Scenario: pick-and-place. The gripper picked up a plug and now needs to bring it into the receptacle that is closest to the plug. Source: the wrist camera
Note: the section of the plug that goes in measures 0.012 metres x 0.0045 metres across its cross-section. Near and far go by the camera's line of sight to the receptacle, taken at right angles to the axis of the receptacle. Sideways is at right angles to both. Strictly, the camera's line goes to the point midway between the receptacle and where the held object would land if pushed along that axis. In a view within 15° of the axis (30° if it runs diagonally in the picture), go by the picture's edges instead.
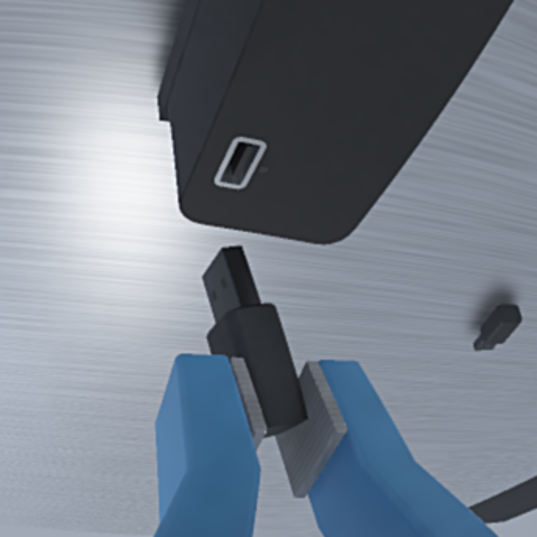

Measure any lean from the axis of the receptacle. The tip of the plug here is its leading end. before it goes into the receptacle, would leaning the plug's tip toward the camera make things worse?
yes
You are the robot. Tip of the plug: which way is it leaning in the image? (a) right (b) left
b
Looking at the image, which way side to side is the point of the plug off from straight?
Left
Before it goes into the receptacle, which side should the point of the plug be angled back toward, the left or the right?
It should be angled back toward the right.
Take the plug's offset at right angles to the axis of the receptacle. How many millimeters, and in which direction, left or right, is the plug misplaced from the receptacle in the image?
7 mm, left
